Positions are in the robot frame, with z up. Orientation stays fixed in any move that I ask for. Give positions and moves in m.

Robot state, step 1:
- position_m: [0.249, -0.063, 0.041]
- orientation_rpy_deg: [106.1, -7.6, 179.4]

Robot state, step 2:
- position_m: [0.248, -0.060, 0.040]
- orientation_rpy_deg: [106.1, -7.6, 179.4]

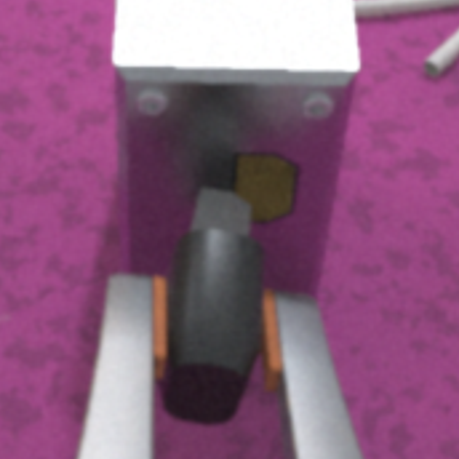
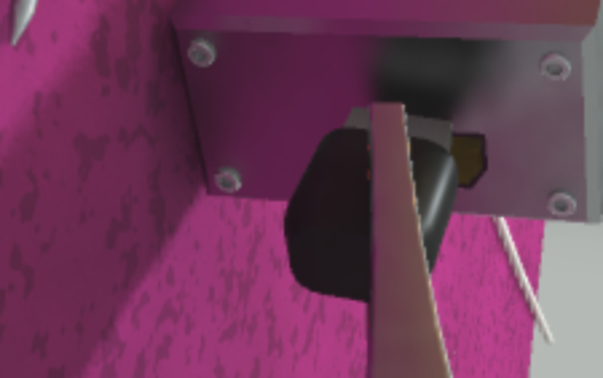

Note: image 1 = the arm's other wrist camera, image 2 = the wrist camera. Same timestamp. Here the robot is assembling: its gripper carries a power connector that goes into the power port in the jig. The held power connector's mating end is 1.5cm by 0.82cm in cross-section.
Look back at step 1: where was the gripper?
[0.249, -0.063, 0.041]
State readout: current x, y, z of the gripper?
[0.248, -0.060, 0.040]
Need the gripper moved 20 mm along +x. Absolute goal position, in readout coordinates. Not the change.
[0.268, -0.060, 0.040]
